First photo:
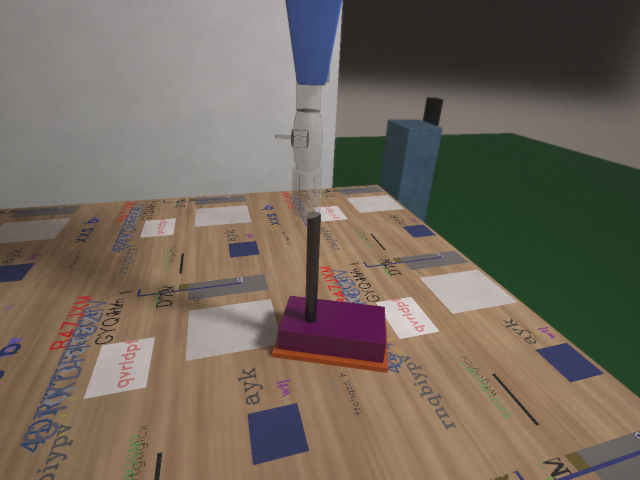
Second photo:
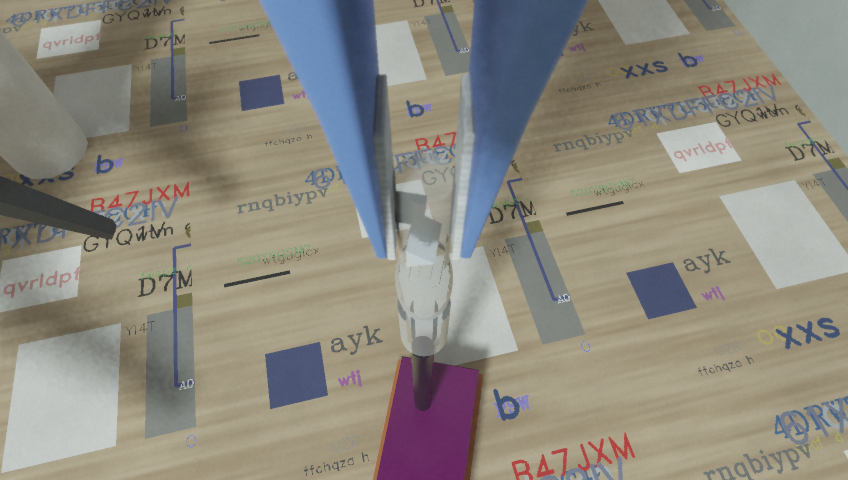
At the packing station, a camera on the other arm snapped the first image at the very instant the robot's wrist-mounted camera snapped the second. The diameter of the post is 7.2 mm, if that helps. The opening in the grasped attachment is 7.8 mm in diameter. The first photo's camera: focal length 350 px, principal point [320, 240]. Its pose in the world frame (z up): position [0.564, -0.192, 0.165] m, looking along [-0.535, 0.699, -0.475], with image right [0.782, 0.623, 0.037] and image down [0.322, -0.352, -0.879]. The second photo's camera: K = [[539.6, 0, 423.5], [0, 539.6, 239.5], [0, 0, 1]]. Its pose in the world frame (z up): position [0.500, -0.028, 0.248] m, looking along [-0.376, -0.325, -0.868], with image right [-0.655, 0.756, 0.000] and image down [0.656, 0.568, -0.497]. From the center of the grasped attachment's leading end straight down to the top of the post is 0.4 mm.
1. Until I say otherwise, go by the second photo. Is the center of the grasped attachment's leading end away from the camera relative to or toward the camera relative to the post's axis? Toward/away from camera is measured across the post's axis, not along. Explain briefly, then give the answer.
The second photo: leading end at [424, 333], post at [422, 347]
The first photo: leading end at [306, 213], post at [314, 214]
Let g be the gap along the axis, d the offset away from the second photo's camera, and s the offset to the right in the second photo
s ≈ 0.5 mm
In the second photo it looks 4.0 mm out along the axis: 0.32 g + 0.95 d = 4.0
In the first photo it looks 0.5 mm out along the axis: 0.91 g - 0.02 d + 0.41 s = 0.5
Solving: g = 0.4 mm, d = 4.1 mm
Answer: Away
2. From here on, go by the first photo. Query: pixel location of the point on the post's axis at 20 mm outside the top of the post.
[315, 177]
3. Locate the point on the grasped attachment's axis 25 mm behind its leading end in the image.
[307, 165]
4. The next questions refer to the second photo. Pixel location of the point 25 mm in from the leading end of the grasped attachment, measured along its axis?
[424, 301]
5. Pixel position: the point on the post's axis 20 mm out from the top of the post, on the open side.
[422, 323]
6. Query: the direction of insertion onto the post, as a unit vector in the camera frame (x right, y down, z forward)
[0.00, 0.50, 0.87]
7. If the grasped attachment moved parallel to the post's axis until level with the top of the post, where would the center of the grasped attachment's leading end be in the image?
[424, 334]
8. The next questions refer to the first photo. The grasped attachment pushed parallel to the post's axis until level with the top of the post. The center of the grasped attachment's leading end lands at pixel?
[306, 213]
